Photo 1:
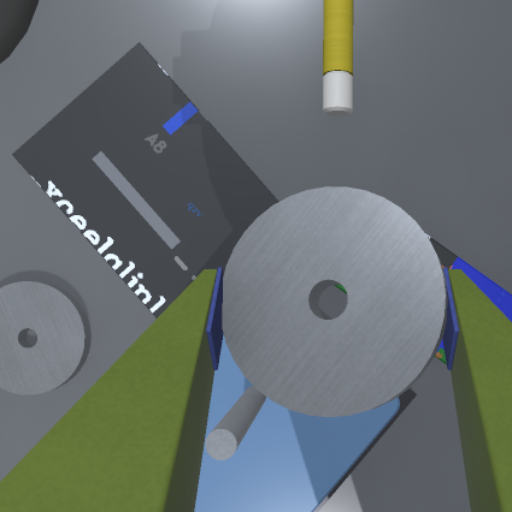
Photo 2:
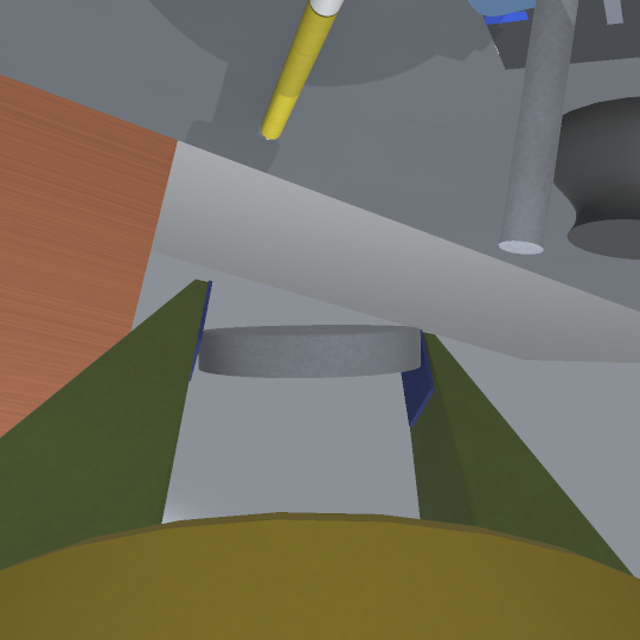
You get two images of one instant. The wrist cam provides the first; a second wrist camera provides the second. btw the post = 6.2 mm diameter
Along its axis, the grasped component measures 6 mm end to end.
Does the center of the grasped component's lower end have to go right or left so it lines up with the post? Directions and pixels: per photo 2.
right
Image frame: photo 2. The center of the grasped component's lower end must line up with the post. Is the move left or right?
right
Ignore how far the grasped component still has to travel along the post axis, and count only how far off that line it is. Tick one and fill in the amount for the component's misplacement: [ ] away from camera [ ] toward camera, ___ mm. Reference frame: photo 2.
Away from camera, 19.5 mm
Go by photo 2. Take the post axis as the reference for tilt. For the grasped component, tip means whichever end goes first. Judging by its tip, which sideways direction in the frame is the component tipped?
Left
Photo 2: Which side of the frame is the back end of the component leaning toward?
Right
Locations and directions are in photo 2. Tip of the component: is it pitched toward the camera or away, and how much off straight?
Toward, 11°
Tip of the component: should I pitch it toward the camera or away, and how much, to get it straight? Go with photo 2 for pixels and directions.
Away, 11°
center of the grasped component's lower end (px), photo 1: x=336, y=303
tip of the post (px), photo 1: x=221, y=444
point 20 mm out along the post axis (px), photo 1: x=201, y=472
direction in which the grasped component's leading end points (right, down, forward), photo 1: [0.24, 0.11, 0.97]
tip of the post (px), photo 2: x=520, y=247
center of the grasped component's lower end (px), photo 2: x=308, y=329
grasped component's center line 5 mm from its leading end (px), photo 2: x=309, y=357
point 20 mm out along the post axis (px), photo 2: x=500, y=385
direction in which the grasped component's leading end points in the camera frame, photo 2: [-0.01, -1.00, 0.01]
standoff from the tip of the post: 14.5 mm
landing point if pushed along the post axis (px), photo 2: x=324, y=249
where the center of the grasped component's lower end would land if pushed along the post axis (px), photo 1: x=336, y=301
